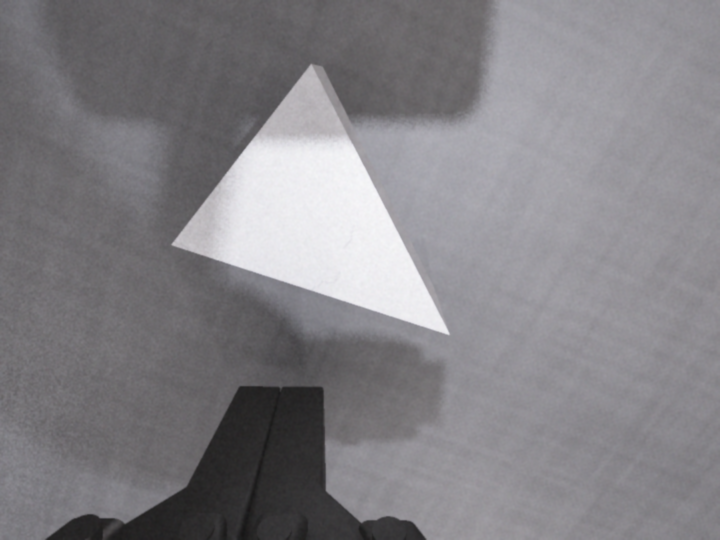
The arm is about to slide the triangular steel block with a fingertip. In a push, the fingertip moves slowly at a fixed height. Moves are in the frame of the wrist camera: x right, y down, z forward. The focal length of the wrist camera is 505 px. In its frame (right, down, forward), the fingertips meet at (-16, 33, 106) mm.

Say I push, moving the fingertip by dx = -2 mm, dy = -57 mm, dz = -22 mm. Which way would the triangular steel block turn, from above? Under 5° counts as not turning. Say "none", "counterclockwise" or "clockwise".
clockwise

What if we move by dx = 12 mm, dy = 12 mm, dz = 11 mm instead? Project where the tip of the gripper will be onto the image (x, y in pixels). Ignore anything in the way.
(341, 462)
